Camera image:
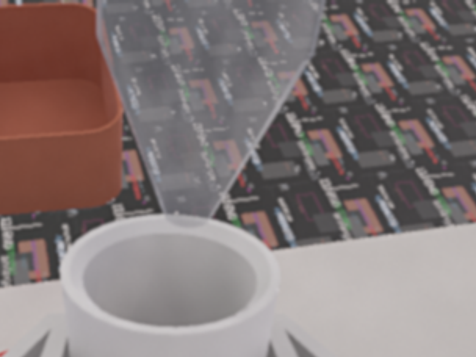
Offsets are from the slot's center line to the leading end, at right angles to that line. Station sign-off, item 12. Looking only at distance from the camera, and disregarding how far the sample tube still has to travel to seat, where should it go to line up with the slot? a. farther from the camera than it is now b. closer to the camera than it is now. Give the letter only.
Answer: b

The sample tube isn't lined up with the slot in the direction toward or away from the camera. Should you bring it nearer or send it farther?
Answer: Nearer

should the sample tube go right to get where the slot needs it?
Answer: no

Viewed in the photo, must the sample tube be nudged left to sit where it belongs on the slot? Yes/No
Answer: Yes

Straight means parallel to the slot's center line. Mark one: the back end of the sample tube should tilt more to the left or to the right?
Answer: left

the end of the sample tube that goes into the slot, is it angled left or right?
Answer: left

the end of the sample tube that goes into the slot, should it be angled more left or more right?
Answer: right
